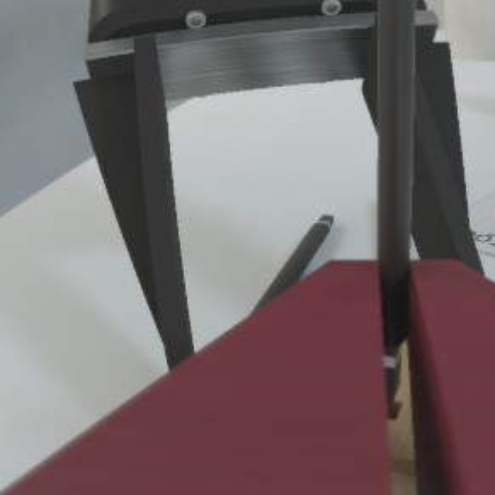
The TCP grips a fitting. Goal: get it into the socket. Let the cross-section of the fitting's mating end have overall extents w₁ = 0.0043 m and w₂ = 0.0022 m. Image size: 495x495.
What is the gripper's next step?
It's lined up and straight, so push it straight in.
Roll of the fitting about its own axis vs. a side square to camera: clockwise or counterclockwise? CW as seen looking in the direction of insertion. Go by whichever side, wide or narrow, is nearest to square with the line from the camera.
Clockwise
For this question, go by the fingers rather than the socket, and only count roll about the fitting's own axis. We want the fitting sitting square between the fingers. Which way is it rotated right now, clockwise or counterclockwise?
Right now it's rotated clockwise, by 16°.
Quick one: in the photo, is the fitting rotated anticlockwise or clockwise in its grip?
It's rotated clockwise in its grip.
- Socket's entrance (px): (391, 409)
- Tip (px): (390, 398)
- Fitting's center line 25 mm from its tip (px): (393, 251)
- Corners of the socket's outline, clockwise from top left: (386, 399), (403, 401), (396, 420), (378, 417)
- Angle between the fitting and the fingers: 90°
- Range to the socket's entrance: 10.1 cm
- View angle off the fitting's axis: 53°
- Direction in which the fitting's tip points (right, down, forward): [0.00, 0.89, 0.47]
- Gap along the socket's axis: 2.3 mm
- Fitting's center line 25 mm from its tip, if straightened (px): (393, 251)
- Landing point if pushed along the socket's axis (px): (390, 409)
